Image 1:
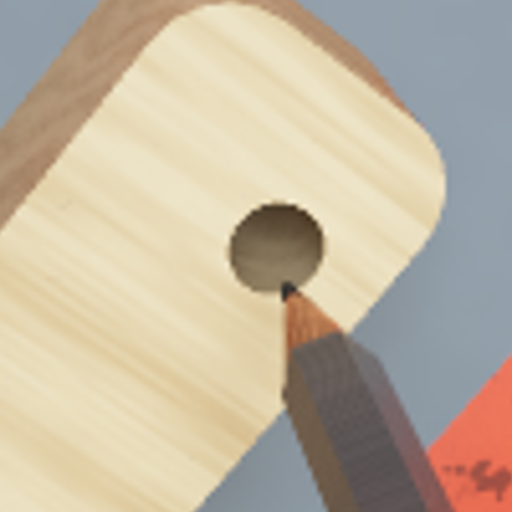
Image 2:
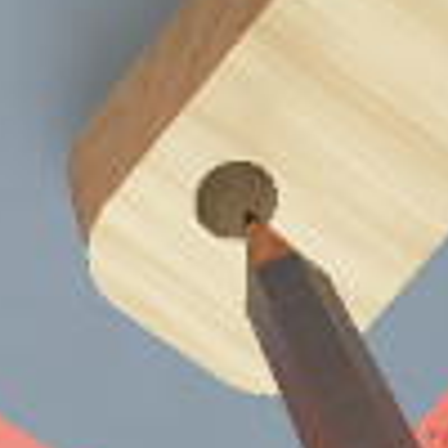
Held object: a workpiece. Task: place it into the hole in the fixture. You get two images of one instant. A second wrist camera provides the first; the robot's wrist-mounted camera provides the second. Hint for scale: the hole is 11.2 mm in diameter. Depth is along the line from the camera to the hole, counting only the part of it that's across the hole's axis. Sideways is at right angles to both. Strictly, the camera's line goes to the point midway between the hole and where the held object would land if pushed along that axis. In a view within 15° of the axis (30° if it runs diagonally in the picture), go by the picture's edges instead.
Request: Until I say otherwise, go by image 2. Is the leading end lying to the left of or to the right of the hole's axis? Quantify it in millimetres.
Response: right, 0.7 mm

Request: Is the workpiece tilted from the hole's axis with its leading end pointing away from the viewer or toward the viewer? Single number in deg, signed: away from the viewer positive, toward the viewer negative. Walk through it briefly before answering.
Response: If it were straight, the workpiece would be seen about 25° from end-on
It's seen about 25° from end-on
Its rear end leans 25 - 25 = 0°
Final answer: 0

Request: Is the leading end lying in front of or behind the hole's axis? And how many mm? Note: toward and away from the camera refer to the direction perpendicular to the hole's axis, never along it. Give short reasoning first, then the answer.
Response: Image 2: leading end at [248, 214], hole at [236, 200]
Image 1: leading end at [287, 285], hole at [276, 249]
Let g be the gap along the axis, d the offset away from image 2's camera, and s the offset to the right in image 2
s ≈ 0.7 mm
In image 2 it looks 2.3 mm out along the axis: 0.42 g + 0.91 d = 2.3
In image 1 it looks 4.1 mm out along the axis: 0.4 g - 0.91 d - 0.02 s = 4.1
Solving: g = 7.8 mm, d = -1.1 mm
Final answer: in front, 1.1 mm
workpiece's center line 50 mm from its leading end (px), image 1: [387, 505]
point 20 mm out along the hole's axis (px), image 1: [311, 319]
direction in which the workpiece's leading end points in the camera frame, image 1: [0.02, -0.41, 0.91]
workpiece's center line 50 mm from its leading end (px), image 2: [337, 399]
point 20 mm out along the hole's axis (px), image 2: [265, 263]
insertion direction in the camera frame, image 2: [0.02, -0.40, 0.92]
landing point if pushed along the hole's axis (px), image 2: [237, 191]
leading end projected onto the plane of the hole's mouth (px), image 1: [274, 259]
